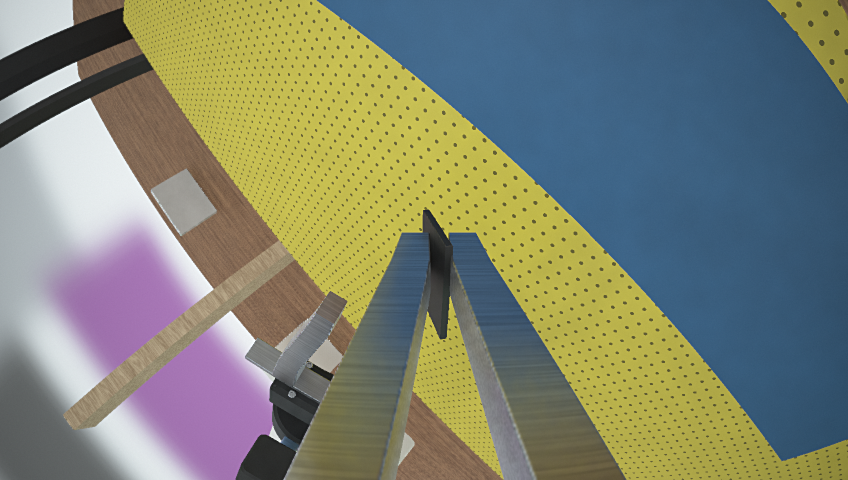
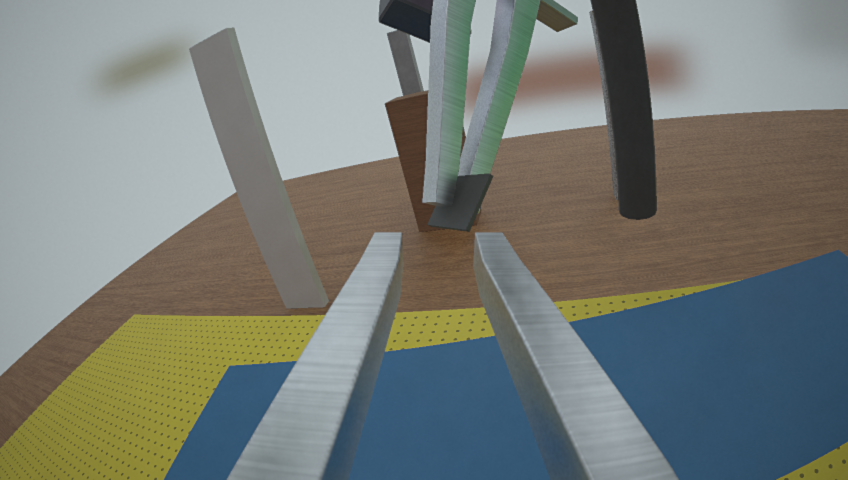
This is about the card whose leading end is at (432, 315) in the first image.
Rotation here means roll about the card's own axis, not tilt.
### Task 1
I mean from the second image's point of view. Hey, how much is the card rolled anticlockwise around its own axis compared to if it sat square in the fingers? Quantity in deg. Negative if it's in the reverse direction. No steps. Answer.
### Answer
-14

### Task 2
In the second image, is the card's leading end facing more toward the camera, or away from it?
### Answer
Toward

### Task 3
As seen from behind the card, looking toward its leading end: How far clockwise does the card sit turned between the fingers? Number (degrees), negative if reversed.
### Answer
-14
